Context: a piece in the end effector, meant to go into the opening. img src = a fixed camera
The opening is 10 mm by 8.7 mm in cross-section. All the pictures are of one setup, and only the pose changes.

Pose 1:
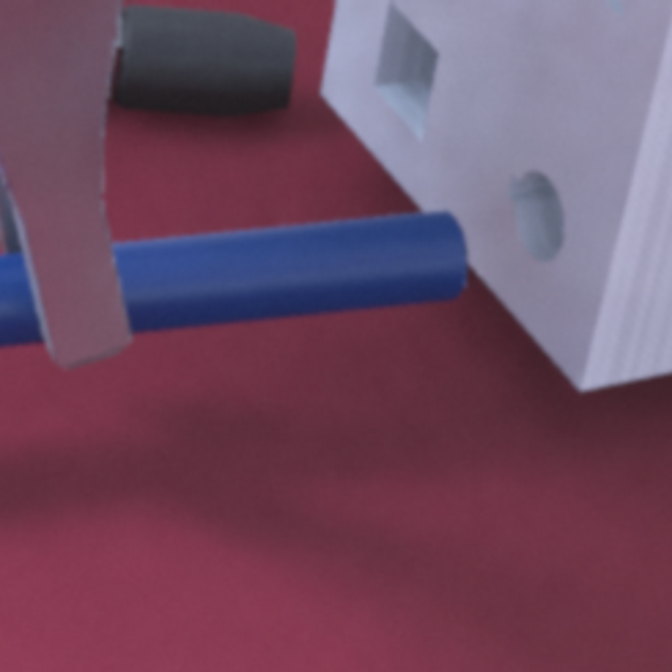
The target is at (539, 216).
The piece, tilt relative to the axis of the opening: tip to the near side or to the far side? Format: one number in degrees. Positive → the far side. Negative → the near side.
-6
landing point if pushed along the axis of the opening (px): (540, 237)

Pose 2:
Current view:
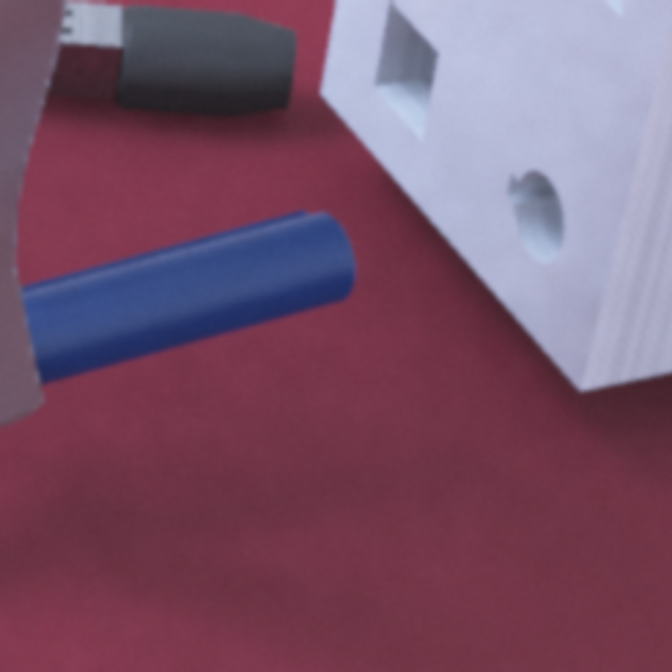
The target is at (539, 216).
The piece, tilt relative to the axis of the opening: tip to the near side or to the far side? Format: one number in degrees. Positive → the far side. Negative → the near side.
0
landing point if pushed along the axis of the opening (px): (538, 216)

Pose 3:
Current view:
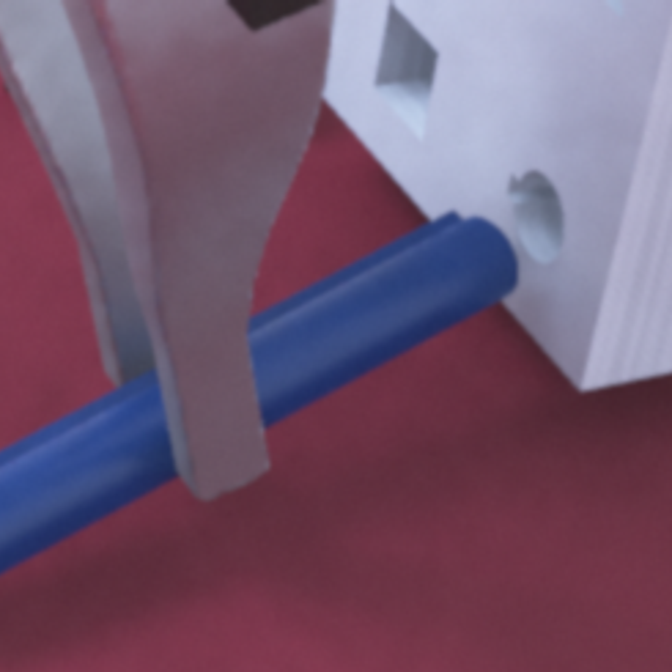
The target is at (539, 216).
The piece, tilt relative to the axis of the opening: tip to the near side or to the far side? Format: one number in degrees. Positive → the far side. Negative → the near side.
7
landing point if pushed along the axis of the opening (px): (522, 249)

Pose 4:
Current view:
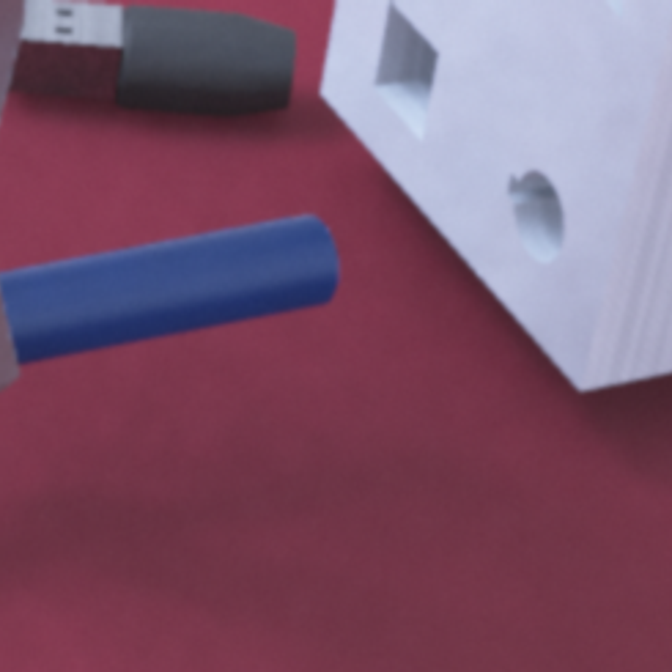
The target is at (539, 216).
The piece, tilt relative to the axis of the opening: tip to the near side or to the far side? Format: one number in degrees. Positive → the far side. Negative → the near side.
0
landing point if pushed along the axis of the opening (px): (539, 216)

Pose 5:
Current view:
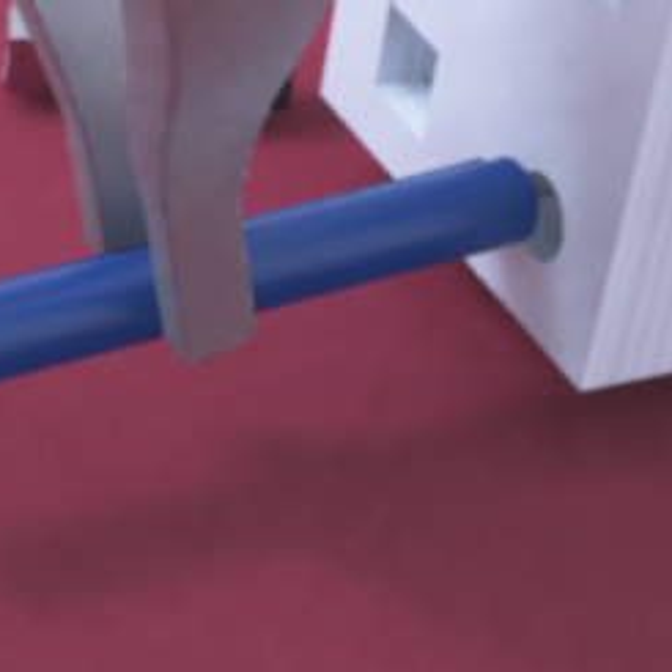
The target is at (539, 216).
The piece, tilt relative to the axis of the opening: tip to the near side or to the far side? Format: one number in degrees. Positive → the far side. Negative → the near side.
4
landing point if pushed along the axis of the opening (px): (518, 198)

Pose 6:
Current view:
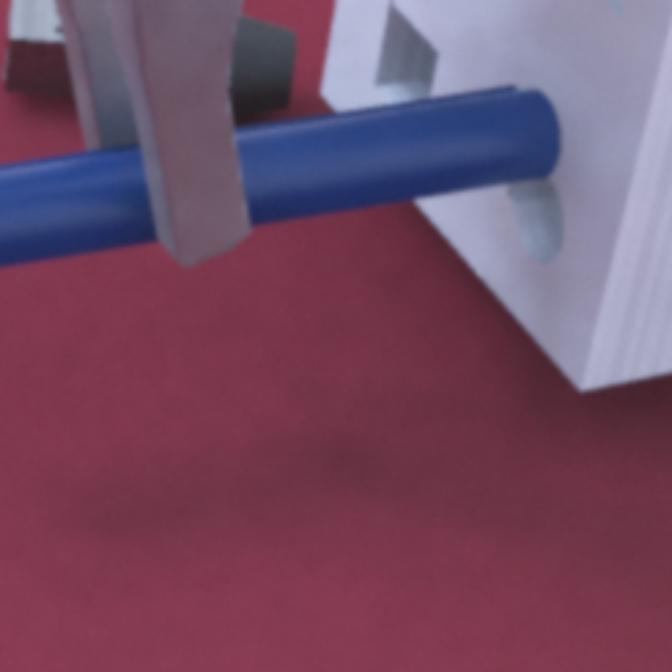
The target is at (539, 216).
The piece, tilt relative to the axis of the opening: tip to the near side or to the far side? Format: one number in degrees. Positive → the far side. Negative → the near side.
-2
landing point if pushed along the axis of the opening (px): (543, 132)

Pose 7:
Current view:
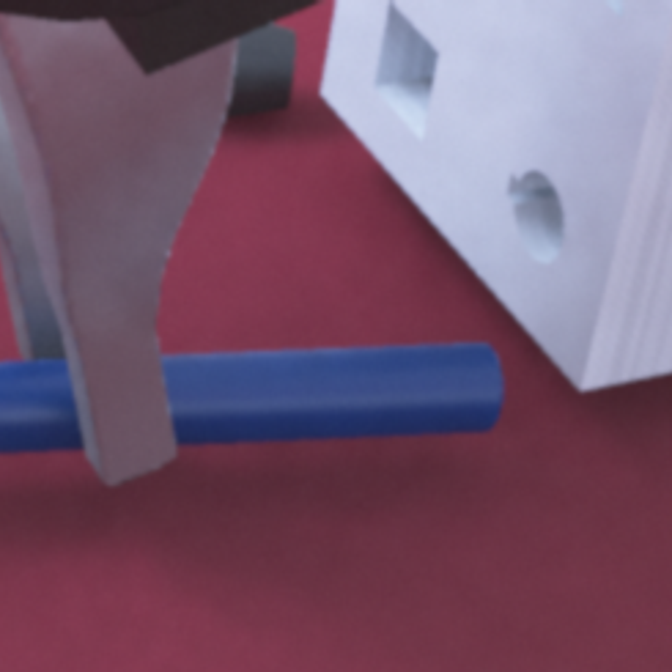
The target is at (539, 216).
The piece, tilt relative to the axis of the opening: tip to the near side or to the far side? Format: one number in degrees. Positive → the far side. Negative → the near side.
-7
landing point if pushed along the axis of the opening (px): (569, 370)
